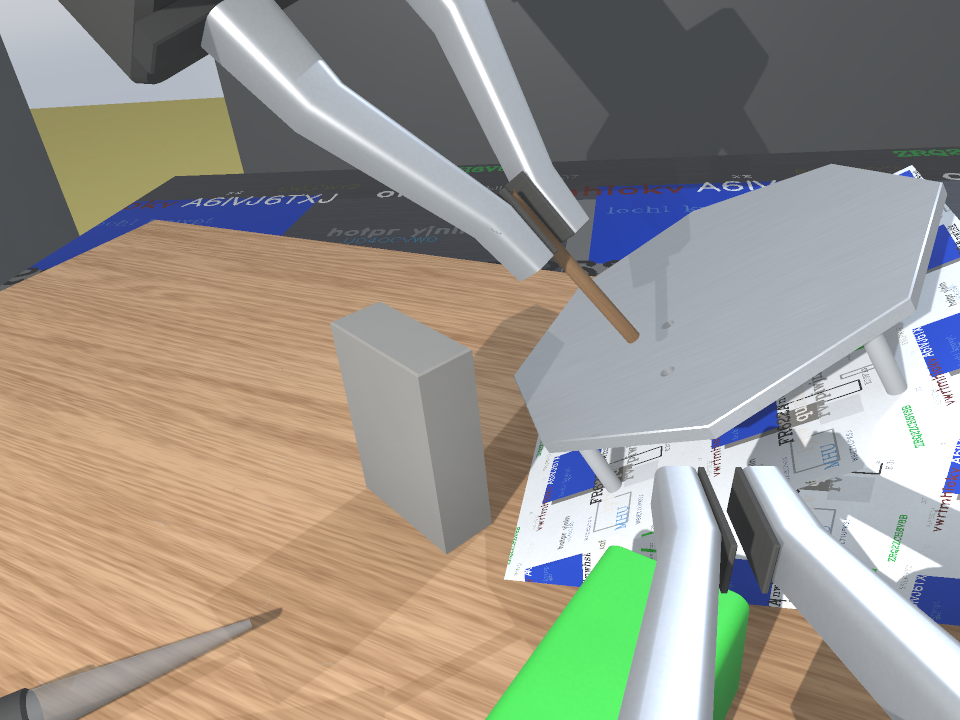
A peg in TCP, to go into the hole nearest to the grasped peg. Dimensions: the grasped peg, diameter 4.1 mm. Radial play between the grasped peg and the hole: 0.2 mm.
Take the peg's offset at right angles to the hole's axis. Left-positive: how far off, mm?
3.0 mm

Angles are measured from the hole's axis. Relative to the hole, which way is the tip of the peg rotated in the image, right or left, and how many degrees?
Right, 8 degrees

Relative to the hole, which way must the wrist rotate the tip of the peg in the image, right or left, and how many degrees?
Left, 8 degrees

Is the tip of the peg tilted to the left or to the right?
The tip is tilted to the right.

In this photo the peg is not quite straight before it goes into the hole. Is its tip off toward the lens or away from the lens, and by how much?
Away from the lens, 7°

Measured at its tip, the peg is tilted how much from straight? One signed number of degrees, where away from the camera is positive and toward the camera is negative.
+7°
